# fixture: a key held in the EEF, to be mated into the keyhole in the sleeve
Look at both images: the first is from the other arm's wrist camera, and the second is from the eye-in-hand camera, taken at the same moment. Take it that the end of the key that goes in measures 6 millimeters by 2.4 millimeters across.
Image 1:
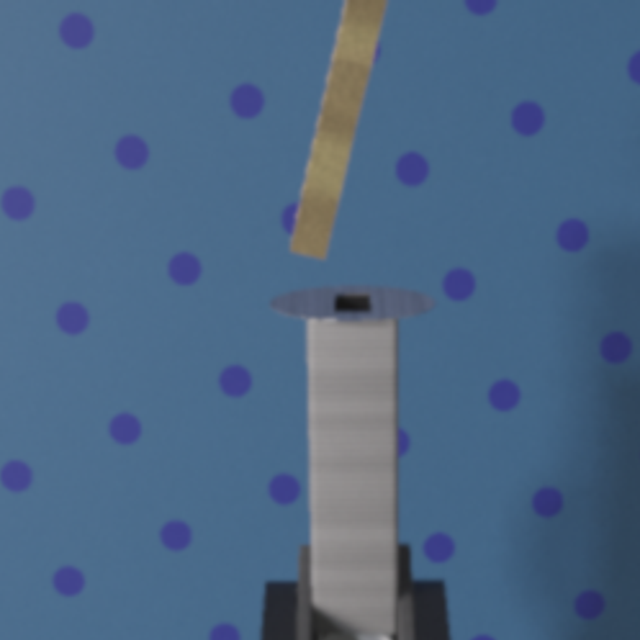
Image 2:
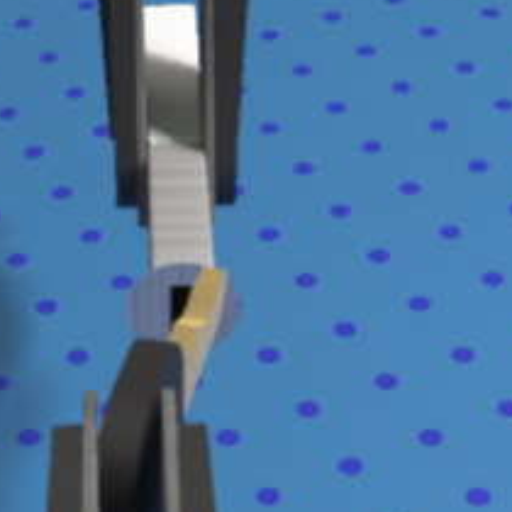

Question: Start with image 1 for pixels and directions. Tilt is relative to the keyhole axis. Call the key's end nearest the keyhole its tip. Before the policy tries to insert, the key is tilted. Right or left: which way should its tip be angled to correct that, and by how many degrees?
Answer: Right, 14 degrees
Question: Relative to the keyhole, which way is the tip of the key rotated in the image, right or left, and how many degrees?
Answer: Left, 14 degrees
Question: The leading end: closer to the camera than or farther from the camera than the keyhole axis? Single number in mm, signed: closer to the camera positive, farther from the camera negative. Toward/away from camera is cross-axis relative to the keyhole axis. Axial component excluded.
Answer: 8
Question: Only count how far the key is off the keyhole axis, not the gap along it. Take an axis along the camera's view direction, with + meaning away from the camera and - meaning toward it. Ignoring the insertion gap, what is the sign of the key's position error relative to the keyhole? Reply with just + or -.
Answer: -
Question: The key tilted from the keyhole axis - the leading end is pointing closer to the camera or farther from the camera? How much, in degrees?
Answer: 7° farther
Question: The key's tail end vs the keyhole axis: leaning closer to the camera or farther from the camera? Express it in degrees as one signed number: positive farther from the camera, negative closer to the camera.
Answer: -7
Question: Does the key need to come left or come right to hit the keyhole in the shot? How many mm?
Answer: Right, 3 mm
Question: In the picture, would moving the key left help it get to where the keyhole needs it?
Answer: No
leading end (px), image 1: (307, 251)
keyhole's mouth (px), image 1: (352, 303)
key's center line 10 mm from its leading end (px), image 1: (341, 106)
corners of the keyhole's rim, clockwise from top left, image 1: (334, 294), (370, 294), (371, 312), (334, 312)
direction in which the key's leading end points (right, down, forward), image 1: [-0.23, 0.86, 0.46]
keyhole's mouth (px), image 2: (182, 309)
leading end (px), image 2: (214, 276)
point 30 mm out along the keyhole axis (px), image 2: (193, 510)
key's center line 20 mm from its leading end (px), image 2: (172, 386)
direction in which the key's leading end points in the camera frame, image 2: [0.24, -0.55, 0.80]
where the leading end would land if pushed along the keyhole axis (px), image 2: (212, 245)
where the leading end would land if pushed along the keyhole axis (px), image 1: (309, 328)
